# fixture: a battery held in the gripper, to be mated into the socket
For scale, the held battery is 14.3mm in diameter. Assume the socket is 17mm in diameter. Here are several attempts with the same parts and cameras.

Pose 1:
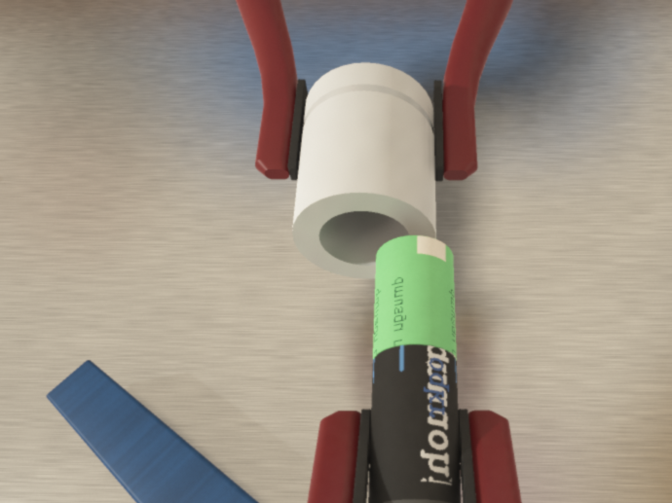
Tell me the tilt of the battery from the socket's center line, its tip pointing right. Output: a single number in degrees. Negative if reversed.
0.0

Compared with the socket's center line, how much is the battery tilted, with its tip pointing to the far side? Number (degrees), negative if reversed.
0.0

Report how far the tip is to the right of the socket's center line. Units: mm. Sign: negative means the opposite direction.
9
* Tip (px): [414, 257]
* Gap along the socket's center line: 4 mm

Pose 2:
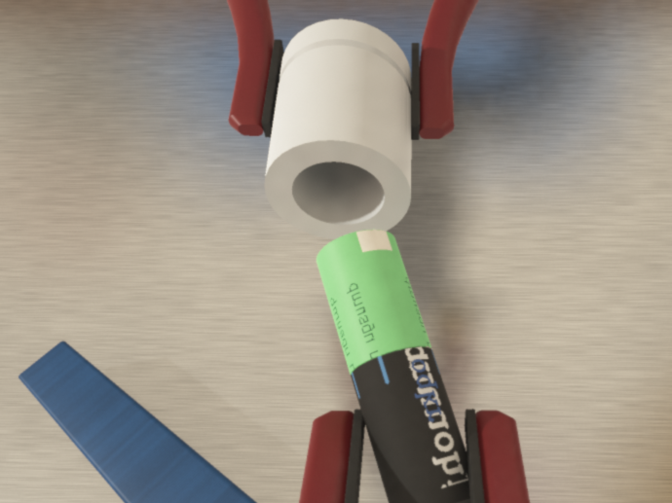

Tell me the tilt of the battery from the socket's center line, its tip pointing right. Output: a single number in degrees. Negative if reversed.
-19.1

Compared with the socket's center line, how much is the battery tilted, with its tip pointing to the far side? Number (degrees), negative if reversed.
-10.2

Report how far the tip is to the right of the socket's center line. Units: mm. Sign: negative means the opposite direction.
4
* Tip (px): [355, 249]
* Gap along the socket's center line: 13 mm

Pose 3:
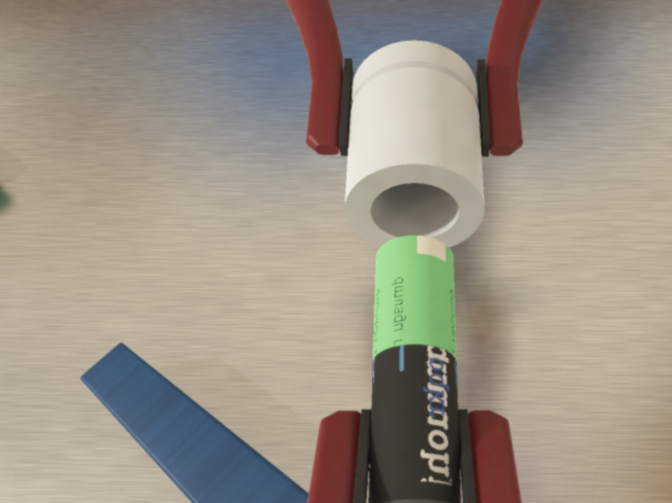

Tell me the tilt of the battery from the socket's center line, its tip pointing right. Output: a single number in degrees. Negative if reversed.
0.0

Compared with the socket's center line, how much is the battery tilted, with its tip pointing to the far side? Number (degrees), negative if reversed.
0.0

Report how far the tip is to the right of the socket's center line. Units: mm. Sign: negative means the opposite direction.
0
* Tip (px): [414, 257]
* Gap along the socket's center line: 10 mm

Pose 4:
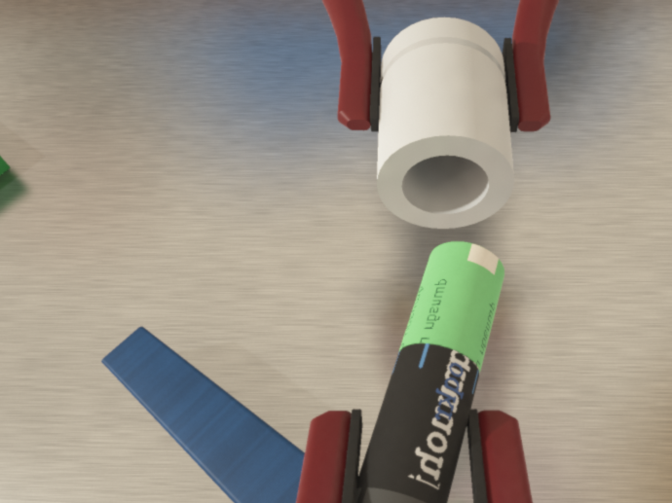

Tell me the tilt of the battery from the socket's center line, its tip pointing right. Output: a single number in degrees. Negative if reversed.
15.1

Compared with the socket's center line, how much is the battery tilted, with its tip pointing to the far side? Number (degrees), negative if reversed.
3.3

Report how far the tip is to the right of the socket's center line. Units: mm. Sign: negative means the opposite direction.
4
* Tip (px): [467, 265]
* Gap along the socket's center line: 17 mm

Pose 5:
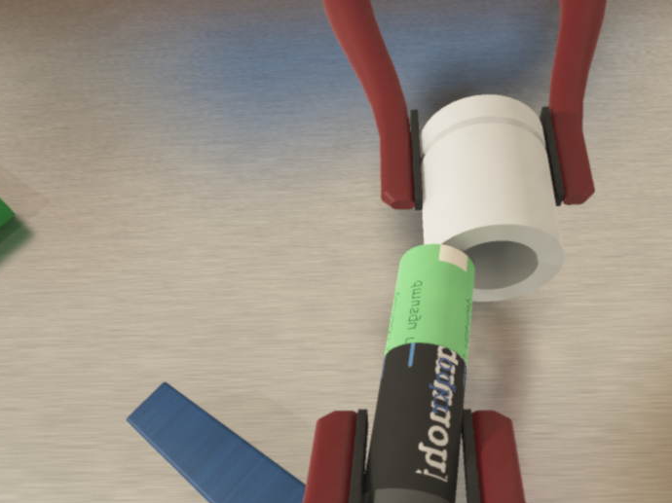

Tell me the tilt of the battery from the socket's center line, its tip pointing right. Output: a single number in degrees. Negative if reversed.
8.0

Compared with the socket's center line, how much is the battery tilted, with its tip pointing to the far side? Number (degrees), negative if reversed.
7.4

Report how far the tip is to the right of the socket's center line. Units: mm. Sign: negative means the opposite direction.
-11
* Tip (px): [437, 267]
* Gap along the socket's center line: 1 mm

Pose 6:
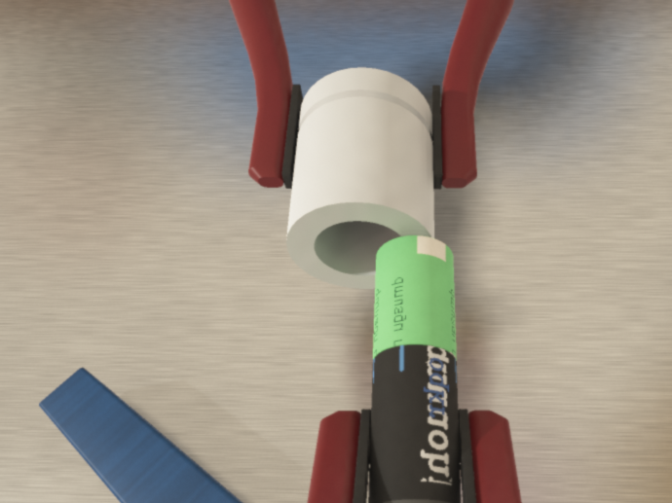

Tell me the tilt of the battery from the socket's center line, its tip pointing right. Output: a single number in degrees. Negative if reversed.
0.0

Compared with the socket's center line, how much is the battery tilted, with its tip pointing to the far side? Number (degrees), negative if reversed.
0.0

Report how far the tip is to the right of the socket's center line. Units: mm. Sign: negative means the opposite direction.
10
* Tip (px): [414, 257]
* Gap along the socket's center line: 0 mm

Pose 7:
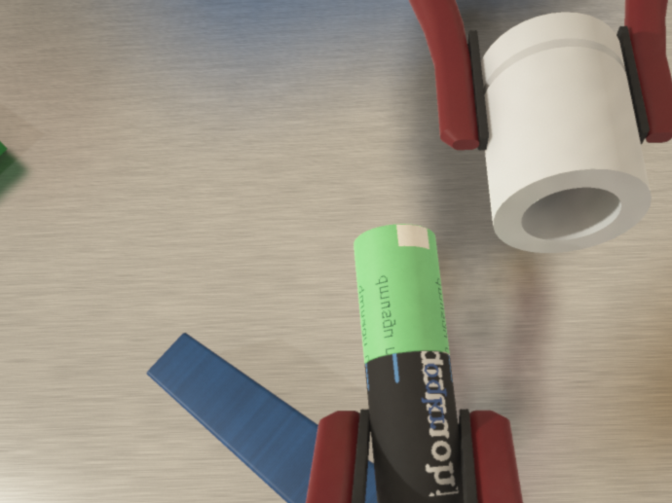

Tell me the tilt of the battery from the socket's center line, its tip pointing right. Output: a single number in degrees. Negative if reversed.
-2.0

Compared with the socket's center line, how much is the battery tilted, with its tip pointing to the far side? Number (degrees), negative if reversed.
-7.3

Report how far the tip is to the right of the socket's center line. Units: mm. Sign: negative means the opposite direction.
-31
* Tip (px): [394, 239]
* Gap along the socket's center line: 2 mm

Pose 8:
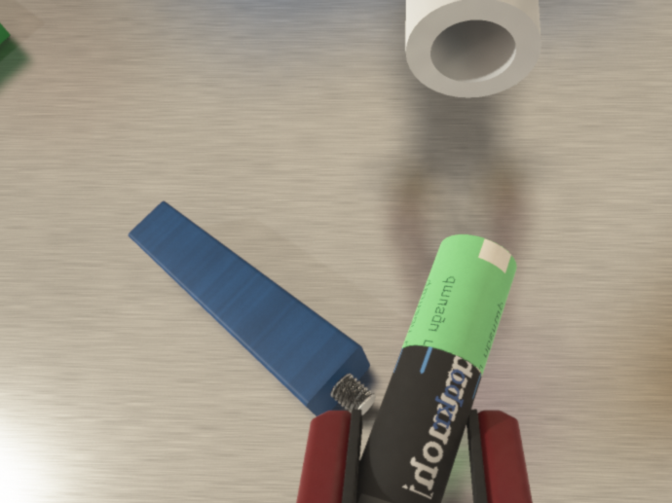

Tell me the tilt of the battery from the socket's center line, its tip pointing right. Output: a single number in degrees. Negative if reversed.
18.5

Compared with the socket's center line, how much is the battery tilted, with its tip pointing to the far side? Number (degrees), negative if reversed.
5.8

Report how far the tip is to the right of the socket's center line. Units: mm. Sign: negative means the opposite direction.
0
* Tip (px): [478, 256]
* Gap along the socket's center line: 44 mm
